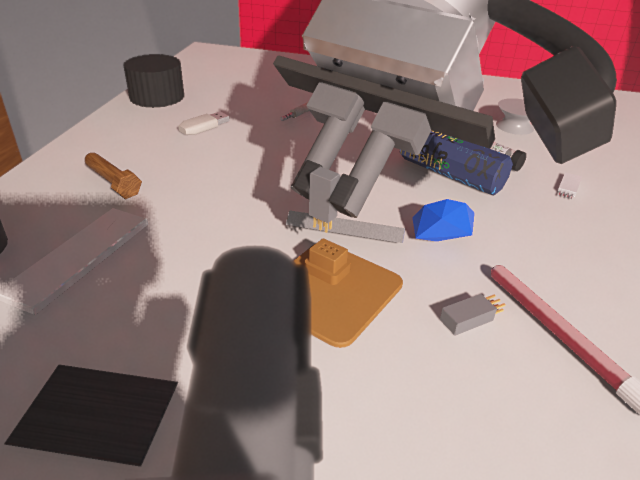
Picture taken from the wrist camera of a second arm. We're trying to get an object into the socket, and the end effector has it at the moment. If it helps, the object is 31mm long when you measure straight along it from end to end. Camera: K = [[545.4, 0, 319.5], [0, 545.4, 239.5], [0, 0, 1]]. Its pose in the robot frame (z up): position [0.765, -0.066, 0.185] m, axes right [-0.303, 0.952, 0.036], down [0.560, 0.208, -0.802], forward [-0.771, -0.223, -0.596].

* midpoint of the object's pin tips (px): [322, 227]
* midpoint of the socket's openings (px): [328, 248]
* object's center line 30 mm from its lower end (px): [325, 175]
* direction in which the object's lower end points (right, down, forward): [-0.04, 0.80, 0.60]
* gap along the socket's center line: 10.6 mm
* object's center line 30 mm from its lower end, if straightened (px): [324, 175]
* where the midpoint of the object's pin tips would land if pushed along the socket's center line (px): [321, 244]
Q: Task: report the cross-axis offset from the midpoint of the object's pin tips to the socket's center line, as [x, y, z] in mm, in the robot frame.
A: [1.9, 4.4, 0.0]
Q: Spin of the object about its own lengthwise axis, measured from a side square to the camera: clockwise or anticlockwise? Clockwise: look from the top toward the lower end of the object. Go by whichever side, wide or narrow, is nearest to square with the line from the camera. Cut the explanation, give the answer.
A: clockwise
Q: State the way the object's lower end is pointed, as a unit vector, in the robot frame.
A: [0.00, -0.01, -1.00]
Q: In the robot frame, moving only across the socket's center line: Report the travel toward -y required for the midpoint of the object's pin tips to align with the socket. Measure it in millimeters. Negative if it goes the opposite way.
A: -4.4
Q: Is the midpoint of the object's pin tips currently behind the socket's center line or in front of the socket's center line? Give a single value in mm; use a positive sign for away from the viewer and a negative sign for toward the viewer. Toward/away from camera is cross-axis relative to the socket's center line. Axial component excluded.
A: 3.0
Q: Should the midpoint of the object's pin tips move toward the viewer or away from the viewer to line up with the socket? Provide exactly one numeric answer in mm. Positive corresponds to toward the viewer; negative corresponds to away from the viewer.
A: 3.0
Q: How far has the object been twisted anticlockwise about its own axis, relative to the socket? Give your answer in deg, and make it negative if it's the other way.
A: 0
